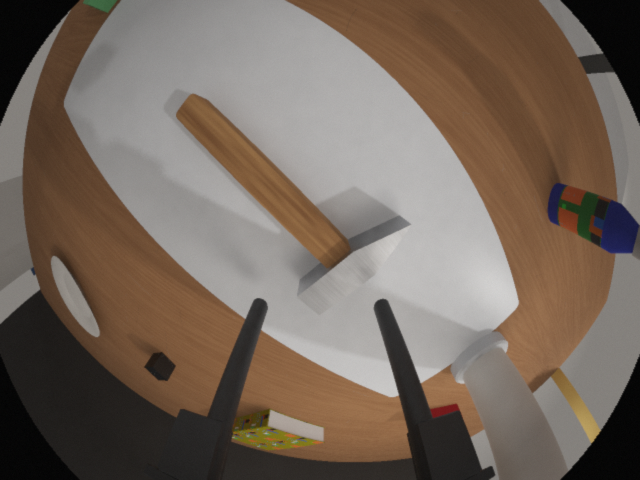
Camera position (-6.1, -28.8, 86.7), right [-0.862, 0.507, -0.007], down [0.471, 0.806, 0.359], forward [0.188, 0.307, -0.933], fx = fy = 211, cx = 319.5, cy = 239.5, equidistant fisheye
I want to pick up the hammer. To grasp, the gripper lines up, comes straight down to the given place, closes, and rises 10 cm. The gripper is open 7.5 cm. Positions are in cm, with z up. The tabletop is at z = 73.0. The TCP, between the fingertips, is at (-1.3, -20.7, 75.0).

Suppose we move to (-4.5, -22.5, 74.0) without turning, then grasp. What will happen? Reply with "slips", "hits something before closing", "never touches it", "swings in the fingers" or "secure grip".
secure grip

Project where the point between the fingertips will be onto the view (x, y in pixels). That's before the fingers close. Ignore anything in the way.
(348, 259)

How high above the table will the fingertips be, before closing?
1.0 cm
